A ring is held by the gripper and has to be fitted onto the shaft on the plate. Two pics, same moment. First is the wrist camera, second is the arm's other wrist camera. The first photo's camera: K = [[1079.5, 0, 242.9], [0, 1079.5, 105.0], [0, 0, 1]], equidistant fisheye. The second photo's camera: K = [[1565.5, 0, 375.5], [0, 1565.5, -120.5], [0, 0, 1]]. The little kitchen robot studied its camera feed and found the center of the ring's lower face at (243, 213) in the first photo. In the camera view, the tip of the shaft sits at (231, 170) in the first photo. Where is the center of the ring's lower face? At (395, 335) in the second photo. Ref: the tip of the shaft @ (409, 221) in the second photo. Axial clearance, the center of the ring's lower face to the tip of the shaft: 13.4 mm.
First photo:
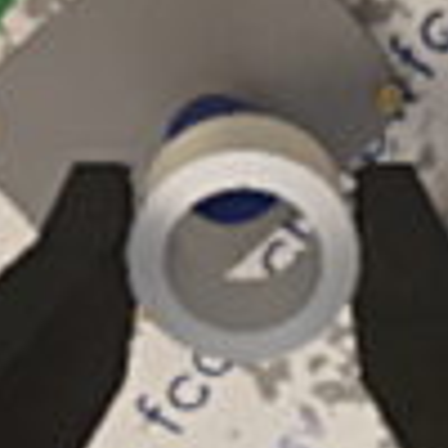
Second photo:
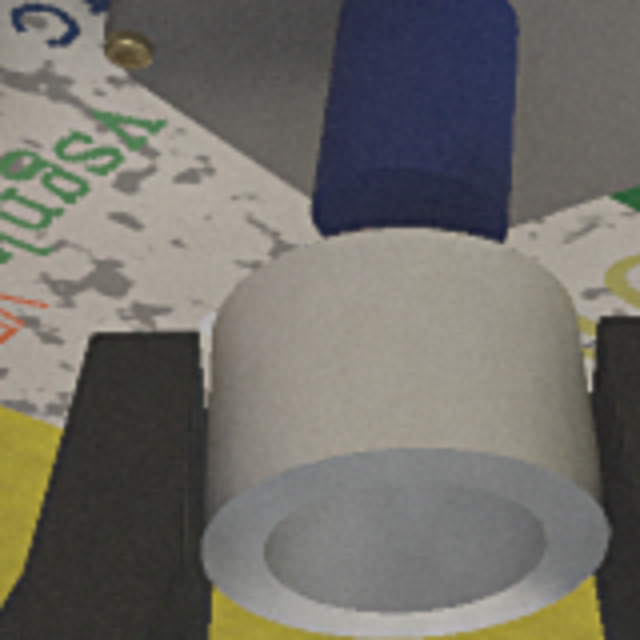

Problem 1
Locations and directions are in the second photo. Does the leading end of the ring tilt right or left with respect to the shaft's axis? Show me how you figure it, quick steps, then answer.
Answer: Leading end at (395, 335)
10 mm back along its center line: (400, 444)
If it were straight, that would be at (383, 449)
The difference has a component of 16.1 px right
At about 12.29 px/mm, that's 16.1 / 12.29 = 1.3 mm
Its back end leans asin(1.3 / 10) = 7° that way, so its leading end points left
Answer: Left

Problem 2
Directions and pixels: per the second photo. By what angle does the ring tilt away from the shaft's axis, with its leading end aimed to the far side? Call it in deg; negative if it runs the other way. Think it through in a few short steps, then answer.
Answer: Leading end at (395, 335)
10 mm back along its center line: (400, 444)
If it were straight, that would be at (383, 449)
The difference has a component of 5.4 px to the near side
At about 5.0 px/mm, that's 5.4 / 5.0 = 1.1 mm
Its back end leans asin(1.1 / 10) = 6° that way, so its leading end points to the far side
Answer: 6

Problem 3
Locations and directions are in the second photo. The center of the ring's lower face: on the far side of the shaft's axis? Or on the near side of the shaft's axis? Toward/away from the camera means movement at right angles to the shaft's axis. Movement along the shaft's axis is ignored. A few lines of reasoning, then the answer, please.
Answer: The second photo: leading end at (395, 335), shaft at (409, 221)
The first photo: leading end at (243, 213), shaft at (231, 170)
Let g be the gap along the axis, d the offset away from the second photo's camera, and s the offset to the right in the second photo
s ≈ -0.2 mm
In the second photo it looks 9.7 mm out along the axis: 0.86 g + 0.5 d = 9.7
In the first photo it looks 6.5 mm out along the axis: 0.25 g - 0.82 d - 0.51 s = 6.5
Solving: g = 13.4 mm, d = -3.7 mm
Answer: Near side
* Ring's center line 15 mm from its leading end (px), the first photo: (243, 251)
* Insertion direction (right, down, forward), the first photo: [-0.14, -0.15, 0.98]
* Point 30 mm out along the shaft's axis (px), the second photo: (376, 549)
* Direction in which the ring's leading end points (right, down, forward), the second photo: [-0.03, -0.66, 0.75]
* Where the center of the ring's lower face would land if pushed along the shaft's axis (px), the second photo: (408, 200)
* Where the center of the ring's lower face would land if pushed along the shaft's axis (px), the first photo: (232, 193)

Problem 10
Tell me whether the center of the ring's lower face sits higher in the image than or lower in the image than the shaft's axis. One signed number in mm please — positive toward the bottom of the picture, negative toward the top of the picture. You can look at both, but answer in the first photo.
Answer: 3.8
